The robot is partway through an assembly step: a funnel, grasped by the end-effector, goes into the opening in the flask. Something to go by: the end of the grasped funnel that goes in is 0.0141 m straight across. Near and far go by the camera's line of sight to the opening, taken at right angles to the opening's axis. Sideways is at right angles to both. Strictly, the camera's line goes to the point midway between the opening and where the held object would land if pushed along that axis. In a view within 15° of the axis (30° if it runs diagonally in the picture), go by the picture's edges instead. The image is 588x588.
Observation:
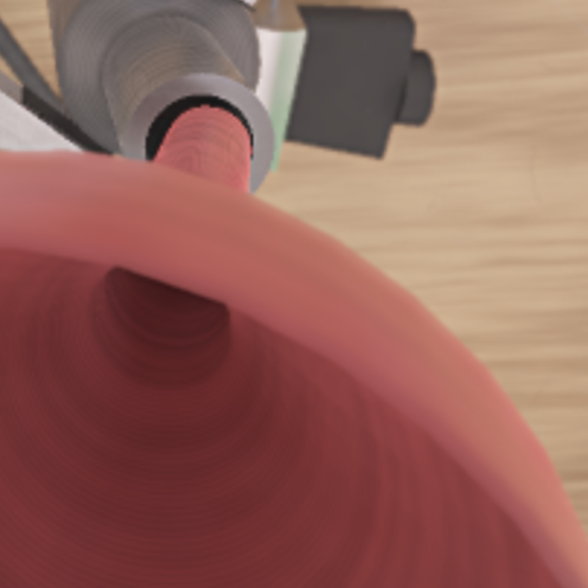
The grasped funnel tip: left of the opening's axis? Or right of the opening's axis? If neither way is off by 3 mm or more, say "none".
none
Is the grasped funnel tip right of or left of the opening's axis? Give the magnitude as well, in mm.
right, 1 mm
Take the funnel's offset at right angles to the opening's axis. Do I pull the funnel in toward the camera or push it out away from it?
Push it out away from the camera, 2 mm.
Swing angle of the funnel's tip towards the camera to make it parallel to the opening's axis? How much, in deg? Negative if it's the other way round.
+9.0
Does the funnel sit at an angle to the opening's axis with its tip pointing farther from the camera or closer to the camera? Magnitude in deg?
farther, 9.0°
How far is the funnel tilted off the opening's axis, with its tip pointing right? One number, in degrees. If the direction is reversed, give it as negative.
+14.1
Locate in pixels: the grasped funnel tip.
(208, 147)
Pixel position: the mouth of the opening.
(199, 147)
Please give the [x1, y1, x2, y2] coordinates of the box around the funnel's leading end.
[167, 106, 251, 187]
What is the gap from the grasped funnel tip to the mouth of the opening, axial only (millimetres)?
5 mm
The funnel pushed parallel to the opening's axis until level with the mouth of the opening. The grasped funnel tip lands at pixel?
(201, 134)
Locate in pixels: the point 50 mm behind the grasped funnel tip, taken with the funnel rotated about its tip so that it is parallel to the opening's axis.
(324, 373)
